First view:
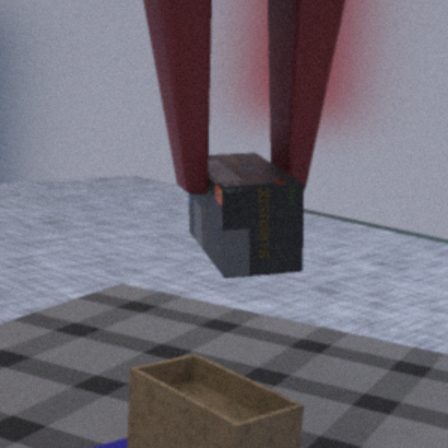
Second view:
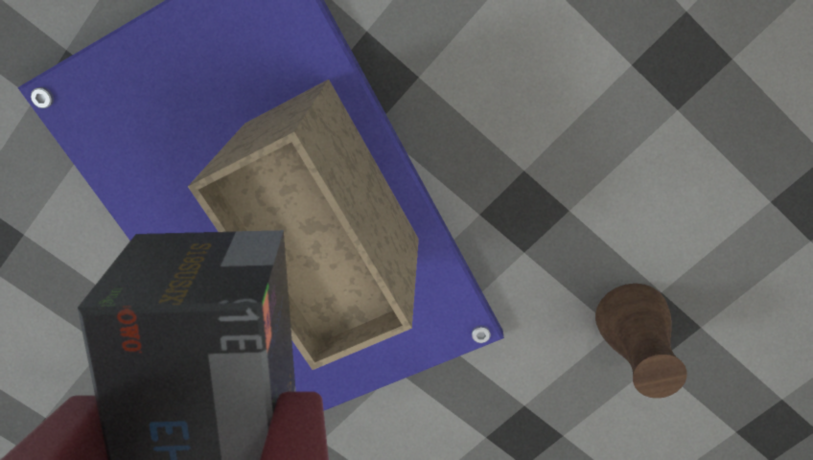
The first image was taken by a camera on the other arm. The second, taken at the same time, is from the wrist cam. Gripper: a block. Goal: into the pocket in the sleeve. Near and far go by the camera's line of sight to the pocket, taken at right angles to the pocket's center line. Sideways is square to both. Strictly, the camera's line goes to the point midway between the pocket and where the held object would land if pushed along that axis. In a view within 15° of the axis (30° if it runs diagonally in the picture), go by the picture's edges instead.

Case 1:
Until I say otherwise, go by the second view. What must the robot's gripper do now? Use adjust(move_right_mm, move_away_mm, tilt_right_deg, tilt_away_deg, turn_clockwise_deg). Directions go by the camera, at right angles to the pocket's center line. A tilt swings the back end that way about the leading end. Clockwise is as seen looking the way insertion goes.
adjust(5.7, 0.2, -4, 5, -27)
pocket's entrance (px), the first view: [214, 386]
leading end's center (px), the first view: [242, 251]
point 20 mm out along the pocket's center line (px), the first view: [218, 325]
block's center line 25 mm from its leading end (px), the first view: [241, 169]
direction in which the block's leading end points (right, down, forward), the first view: [0.00, 0.94, 0.33]
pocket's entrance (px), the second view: [304, 260]
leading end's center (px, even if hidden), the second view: [226, 364]
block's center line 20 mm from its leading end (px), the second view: [200, 441]
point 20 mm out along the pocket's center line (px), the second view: [286, 305]
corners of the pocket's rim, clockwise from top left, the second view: [198, 189], [291, 141], [402, 325], [314, 362]
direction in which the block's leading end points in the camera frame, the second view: [-0.05, -0.37, 0.93]
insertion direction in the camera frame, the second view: [0.05, -0.41, 0.91]
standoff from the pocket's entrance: 44.0 mm
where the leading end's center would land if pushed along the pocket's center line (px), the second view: [280, 249]
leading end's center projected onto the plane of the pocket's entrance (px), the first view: [231, 388]
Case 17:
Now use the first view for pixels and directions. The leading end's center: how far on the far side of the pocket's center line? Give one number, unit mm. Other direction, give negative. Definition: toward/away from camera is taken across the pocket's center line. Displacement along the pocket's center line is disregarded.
-1.2
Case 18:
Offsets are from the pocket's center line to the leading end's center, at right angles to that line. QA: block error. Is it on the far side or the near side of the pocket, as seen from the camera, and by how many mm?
Near side, 1.2 mm
